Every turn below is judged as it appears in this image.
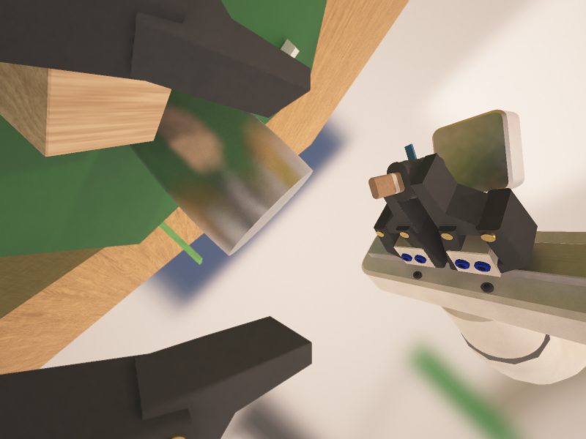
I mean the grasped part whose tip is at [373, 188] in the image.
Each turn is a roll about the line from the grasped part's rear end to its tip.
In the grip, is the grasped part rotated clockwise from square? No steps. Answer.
no
